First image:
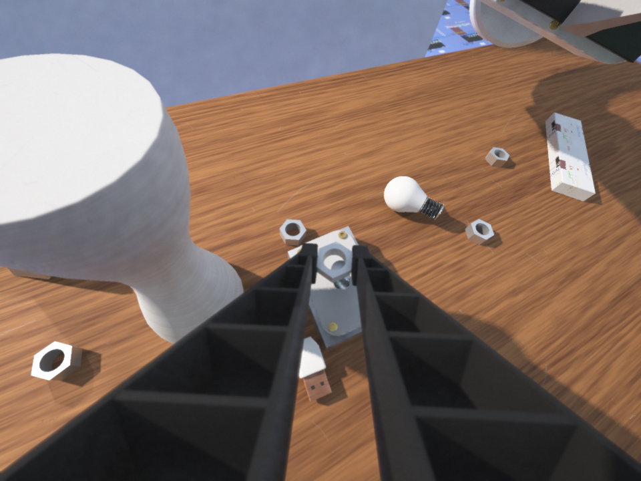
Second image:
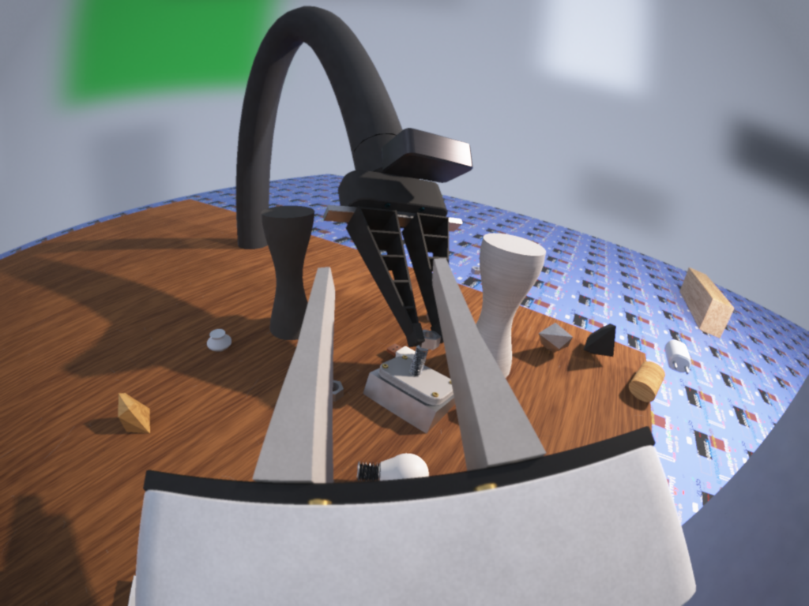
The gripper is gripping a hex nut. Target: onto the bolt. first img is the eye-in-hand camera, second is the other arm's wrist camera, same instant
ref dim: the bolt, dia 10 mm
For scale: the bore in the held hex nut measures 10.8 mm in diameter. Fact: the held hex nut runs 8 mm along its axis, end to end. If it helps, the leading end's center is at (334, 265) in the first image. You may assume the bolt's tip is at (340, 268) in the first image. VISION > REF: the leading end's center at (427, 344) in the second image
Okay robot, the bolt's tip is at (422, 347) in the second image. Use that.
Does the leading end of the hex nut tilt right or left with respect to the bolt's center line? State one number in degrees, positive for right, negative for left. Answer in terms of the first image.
-4.2
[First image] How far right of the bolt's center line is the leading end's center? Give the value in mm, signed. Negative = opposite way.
-3.0
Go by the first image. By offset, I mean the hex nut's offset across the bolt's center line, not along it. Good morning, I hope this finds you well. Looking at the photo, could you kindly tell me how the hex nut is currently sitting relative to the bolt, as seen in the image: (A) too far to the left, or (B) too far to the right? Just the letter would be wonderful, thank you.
A
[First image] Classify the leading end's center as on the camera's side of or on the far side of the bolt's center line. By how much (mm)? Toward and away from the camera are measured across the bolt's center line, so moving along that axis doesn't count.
far side, 1.1 mm
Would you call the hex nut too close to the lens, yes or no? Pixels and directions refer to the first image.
No
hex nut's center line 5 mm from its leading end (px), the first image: (334, 261)
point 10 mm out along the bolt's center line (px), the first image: (340, 262)
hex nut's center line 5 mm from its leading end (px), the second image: (428, 338)
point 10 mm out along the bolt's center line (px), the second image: (425, 336)
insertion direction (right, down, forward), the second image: [-0.23, 0.92, 0.31]
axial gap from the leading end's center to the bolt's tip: 3.4 mm
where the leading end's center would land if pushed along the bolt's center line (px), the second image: (426, 348)
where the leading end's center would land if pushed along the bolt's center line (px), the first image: (334, 267)
